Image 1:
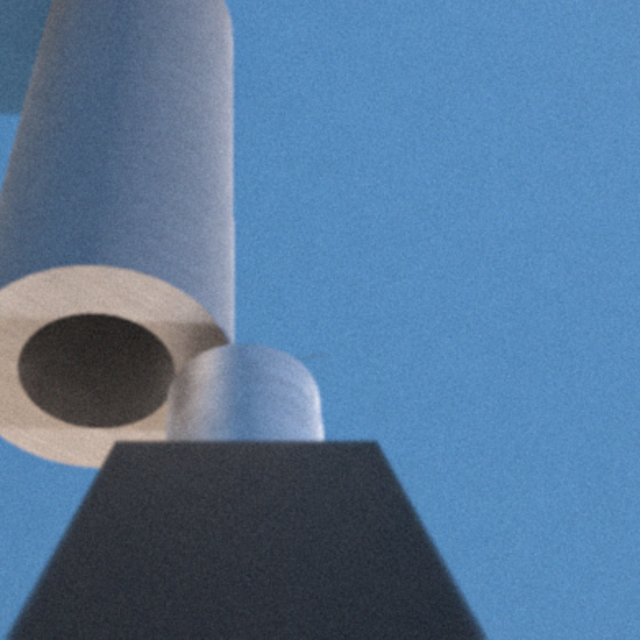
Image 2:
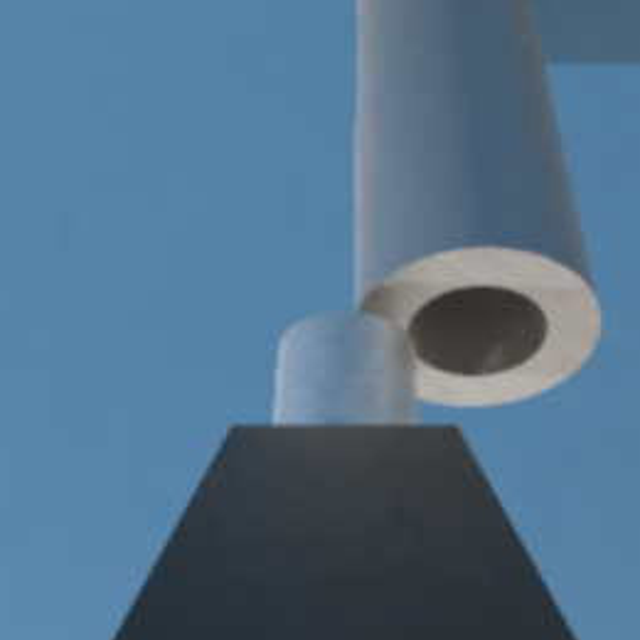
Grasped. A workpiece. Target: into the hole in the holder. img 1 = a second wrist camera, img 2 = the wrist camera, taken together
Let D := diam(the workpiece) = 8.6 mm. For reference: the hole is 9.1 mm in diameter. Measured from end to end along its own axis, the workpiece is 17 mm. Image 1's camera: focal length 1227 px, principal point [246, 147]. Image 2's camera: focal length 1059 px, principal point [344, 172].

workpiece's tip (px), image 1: [243, 404]
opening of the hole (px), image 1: [96, 372]
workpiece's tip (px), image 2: [347, 351]
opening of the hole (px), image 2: [477, 332]
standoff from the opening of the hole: 0.2 cm
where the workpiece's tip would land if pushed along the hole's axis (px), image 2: [347, 326]
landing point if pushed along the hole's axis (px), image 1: [242, 378]
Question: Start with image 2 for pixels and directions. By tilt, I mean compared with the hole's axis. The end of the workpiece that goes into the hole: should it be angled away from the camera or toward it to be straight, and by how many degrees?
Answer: Away from the camera, 4°
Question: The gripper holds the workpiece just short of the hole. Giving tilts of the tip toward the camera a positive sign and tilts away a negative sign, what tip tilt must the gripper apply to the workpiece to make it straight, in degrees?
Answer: -4°
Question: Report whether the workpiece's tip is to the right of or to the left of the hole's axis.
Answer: left
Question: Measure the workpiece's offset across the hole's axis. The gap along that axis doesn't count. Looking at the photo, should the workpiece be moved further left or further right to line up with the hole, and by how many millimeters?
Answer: Further right, 8 mm
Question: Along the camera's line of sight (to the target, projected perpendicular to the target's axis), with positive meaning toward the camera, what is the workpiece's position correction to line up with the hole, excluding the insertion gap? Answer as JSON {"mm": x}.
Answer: {"mm": -1}
